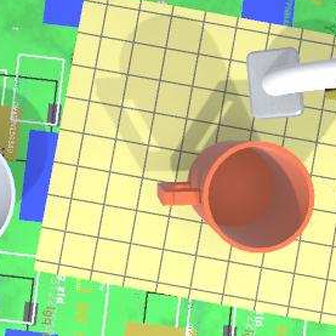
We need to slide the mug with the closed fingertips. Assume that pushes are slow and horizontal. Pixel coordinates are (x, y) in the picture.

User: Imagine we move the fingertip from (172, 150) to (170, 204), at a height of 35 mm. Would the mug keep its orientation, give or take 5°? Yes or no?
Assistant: No
